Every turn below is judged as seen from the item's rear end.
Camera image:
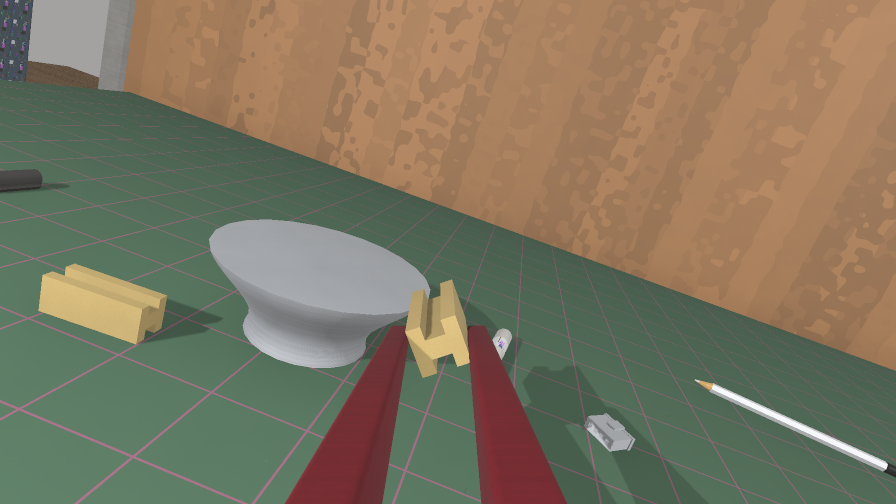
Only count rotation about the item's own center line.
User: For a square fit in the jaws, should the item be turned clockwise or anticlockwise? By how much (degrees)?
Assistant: clockwise, 19 deg
